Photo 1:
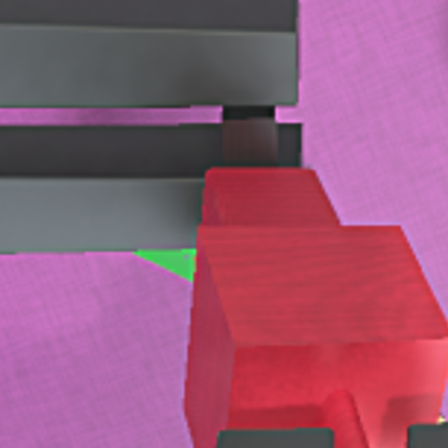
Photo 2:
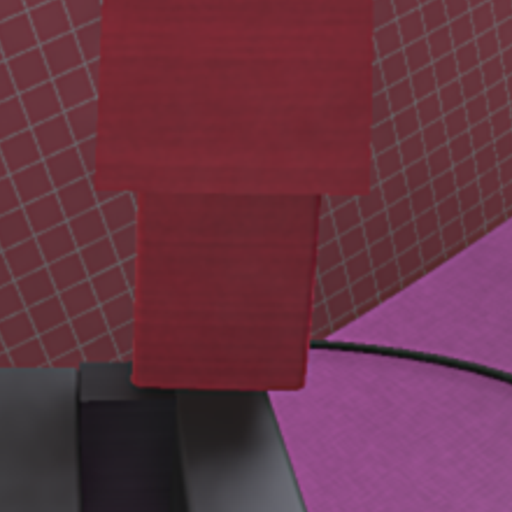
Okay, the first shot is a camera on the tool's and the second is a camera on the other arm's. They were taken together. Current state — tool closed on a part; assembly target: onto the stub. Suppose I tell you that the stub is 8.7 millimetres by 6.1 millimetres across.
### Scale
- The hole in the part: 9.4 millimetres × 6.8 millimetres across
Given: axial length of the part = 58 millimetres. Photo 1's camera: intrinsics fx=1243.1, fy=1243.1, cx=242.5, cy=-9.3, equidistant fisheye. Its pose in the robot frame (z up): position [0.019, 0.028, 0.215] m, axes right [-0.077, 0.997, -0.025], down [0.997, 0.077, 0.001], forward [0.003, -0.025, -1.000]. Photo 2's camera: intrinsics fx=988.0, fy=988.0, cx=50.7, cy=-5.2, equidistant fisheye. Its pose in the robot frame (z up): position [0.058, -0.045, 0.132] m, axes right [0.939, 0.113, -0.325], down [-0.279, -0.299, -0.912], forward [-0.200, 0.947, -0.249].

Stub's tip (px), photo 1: [250, 154]
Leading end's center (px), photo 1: [255, 227]
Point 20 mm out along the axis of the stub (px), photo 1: [250, 242]
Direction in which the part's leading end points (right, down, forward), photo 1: [-0.17, -0.32, 0.93]
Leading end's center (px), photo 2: [217, 360]
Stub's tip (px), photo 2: [126, 380]
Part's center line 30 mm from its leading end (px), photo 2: [231, 40]
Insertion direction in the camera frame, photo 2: [0.01, 0.97, 0.26]
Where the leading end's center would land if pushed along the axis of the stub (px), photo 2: [216, 375]
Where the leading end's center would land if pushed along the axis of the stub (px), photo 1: [255, 219]
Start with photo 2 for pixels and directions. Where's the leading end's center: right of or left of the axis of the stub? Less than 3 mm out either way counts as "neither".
Right
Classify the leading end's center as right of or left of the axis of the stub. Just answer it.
Right
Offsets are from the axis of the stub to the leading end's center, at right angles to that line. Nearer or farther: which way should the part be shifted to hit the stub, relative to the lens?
Nearer
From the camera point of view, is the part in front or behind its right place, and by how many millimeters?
Behind, 1 mm
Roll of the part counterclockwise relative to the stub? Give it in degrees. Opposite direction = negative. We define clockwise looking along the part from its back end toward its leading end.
-7.4
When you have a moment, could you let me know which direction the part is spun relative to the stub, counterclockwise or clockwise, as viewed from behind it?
Clockwise
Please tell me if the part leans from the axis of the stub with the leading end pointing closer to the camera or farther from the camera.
Closer
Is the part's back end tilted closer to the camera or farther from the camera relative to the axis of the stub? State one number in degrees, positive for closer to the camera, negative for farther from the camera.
-9.8
